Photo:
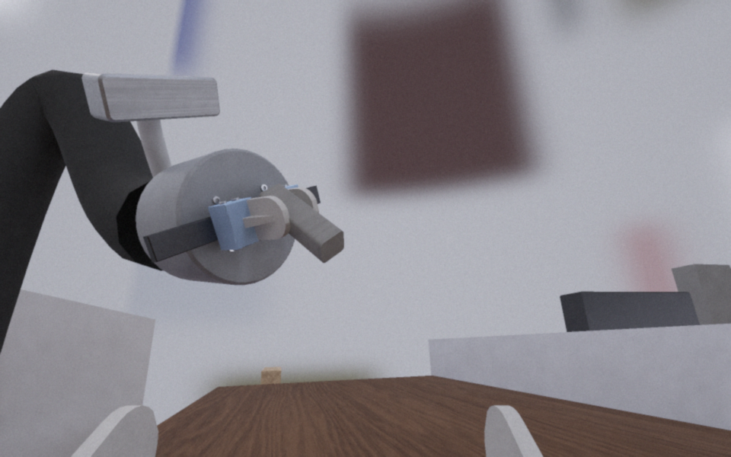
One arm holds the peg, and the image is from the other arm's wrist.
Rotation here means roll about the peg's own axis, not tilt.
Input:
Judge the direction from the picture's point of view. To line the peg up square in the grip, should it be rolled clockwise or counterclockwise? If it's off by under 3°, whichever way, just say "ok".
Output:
Clockwise
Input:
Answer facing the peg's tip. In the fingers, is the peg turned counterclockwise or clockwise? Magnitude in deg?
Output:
Counterclockwise, 19°
